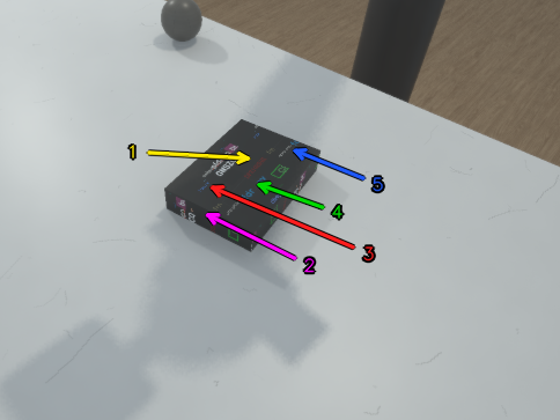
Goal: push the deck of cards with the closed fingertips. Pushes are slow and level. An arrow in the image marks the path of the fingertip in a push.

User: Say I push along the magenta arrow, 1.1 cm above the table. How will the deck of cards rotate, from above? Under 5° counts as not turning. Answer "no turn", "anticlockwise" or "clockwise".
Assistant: clockwise
